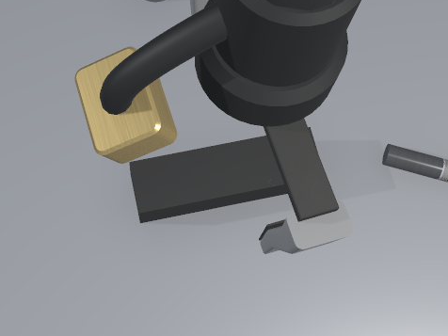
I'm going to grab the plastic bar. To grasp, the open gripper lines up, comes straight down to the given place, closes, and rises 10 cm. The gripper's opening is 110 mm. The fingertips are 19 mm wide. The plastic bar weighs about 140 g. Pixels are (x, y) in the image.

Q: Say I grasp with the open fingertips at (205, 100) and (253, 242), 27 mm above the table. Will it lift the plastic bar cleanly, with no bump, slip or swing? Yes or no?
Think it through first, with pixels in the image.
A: Way in: clear.
The fingers overlap it by 4 mm from their tips.
Width at the pads: 38 mm
Once gripped, the pads press on it head-on.
Weight: about 140 g
Center of mass: (224, 175), 2 mm horizontally from the middle of where it's gripped
The pads can hold that.
Answer: Yes
